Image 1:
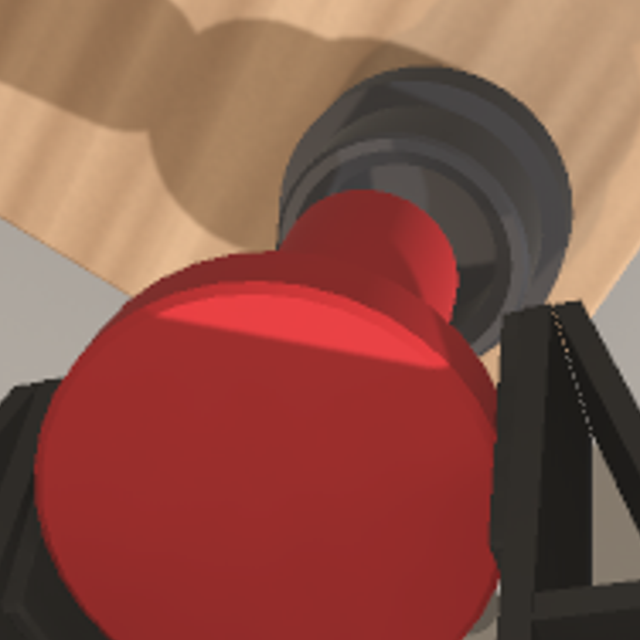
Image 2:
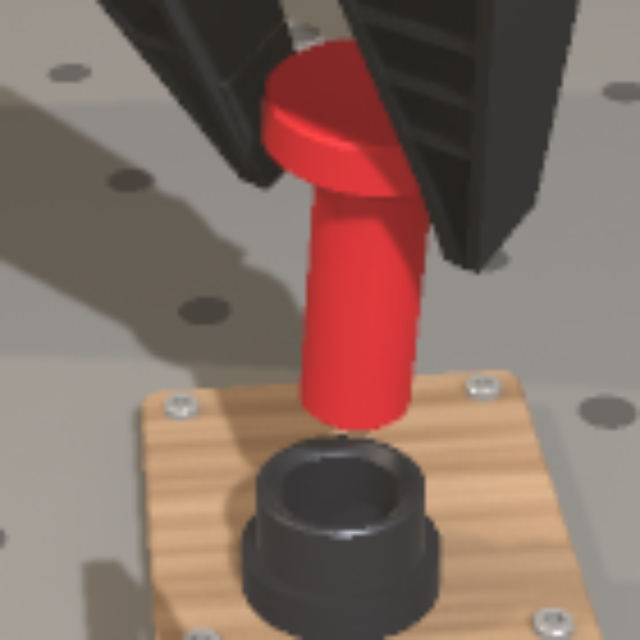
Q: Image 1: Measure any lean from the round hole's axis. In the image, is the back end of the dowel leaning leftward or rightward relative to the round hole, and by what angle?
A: Rightward, 5°

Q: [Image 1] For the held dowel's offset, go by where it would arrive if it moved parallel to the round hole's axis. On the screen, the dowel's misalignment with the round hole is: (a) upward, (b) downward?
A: (a) upward

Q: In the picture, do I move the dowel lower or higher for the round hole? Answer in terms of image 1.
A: Move it lower in the picture.

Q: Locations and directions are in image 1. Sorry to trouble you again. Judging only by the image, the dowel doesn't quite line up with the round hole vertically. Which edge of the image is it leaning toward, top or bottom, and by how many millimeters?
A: Top, 2.3 mm
